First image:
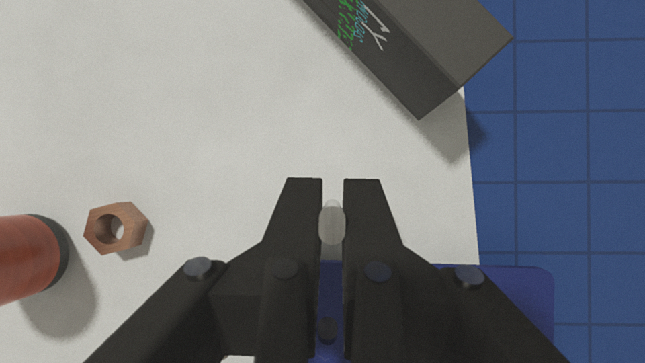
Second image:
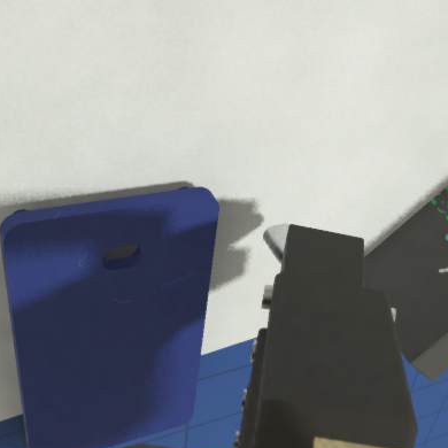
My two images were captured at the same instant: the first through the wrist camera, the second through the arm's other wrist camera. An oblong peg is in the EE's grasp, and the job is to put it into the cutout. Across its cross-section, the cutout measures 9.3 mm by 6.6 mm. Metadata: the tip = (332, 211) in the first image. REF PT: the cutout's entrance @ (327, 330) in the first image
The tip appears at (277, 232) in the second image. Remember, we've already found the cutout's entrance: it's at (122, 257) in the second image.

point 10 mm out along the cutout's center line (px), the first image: (327, 345)
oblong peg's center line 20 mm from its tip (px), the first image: (332, 216)
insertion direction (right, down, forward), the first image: [0.04, 0.01, 1.00]
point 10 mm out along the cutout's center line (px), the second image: (138, 287)
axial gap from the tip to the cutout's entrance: 0.2 mm
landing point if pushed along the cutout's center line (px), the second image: (277, 232)
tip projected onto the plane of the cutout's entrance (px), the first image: (332, 211)
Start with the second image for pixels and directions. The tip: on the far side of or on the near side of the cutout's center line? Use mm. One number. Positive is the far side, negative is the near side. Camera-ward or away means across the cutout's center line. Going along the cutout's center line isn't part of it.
+19.1
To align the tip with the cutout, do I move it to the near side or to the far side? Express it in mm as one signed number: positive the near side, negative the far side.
+19.1
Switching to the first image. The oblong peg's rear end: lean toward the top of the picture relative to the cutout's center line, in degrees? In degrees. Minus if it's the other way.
0
